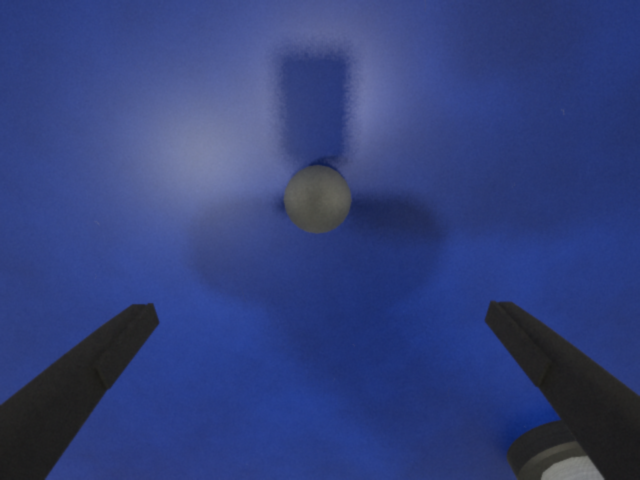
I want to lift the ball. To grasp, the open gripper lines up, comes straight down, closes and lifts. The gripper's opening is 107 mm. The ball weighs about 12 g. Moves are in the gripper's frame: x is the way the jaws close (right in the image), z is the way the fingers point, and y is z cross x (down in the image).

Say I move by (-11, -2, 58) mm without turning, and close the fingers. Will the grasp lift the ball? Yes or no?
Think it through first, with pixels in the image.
Open fingertips: (194, 235) and (404, 233)
Their height above the table: 23 mm
Way in: clear.
The fingers overlap it by 5 mm from their tips.
They only catch its edge, so the first finger pushes it aside.
Answer: No

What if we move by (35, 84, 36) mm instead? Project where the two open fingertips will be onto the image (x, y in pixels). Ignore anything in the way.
(289, 387) and (477, 386)

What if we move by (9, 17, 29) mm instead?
(222, 299) and (463, 297)

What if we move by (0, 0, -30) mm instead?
(88, 398) and (557, 395)

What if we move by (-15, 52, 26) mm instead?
(181, 363) and (399, 361)
